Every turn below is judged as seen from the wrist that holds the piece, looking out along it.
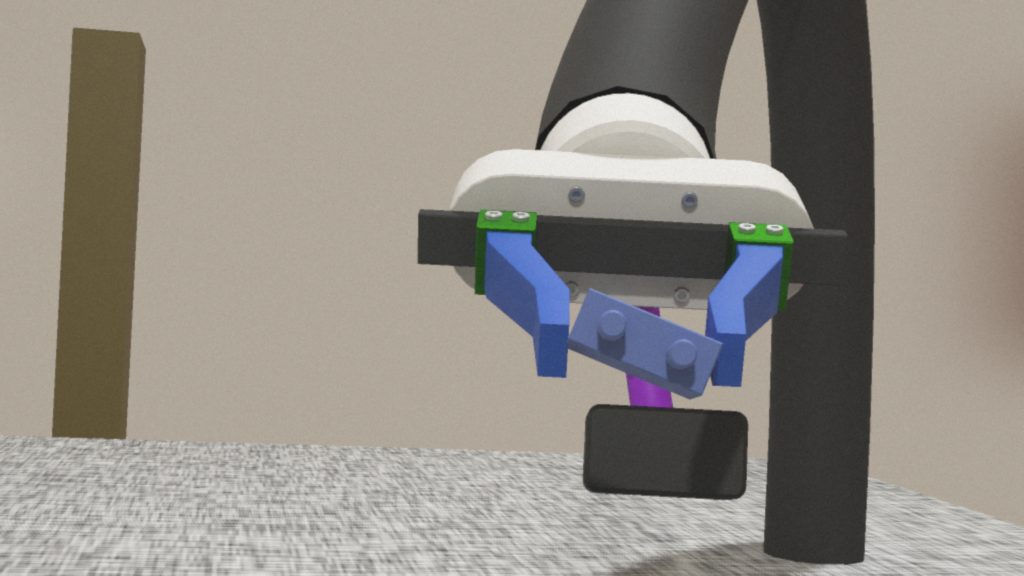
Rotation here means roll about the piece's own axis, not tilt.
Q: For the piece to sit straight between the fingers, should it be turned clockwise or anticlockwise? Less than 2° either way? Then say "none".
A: clockwise
